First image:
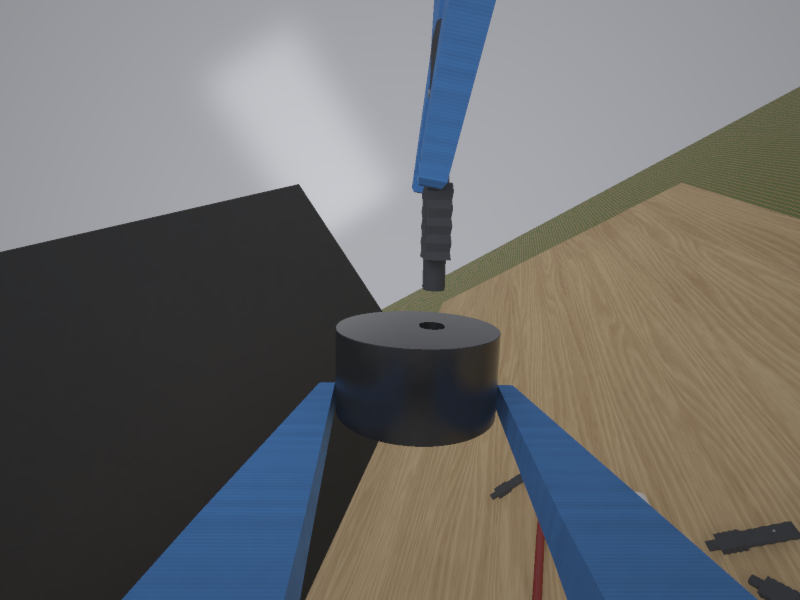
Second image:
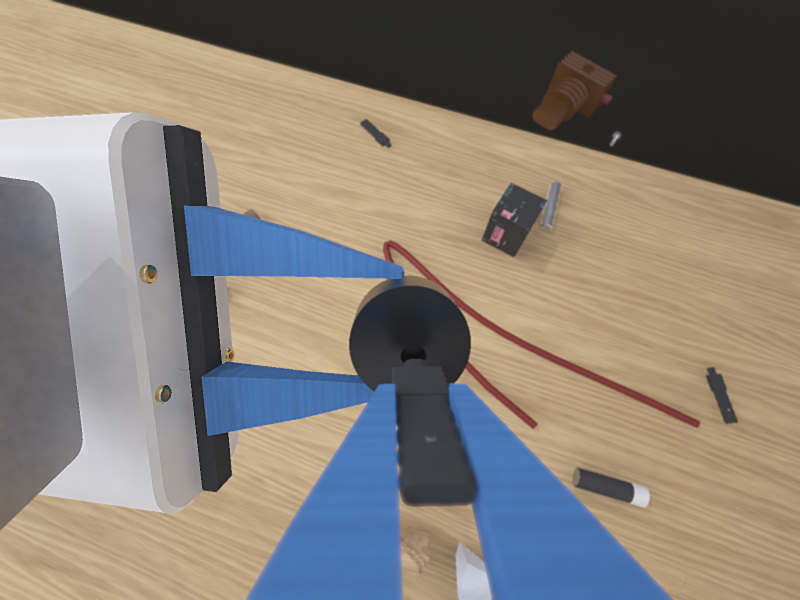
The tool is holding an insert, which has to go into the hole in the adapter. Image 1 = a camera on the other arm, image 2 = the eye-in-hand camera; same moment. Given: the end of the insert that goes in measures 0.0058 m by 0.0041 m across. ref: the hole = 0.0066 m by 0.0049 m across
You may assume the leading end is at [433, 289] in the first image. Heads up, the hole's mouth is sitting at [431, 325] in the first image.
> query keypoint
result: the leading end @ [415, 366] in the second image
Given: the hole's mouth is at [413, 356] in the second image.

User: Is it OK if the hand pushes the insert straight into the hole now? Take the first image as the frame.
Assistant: Yes. It's lined up and straight, so push it straight in.
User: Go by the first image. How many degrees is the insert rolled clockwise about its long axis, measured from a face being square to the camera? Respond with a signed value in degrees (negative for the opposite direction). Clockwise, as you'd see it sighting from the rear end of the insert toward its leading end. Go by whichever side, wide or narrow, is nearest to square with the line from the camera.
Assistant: -7
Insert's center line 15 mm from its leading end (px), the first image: [436, 208]
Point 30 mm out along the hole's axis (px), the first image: [438, 163]
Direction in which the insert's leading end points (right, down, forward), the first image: [-0.02, 0.99, 0.15]
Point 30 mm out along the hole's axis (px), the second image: [424, 413]
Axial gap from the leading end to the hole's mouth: 7 mm
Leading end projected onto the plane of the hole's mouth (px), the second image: [413, 356]
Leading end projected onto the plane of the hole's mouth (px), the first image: [431, 325]
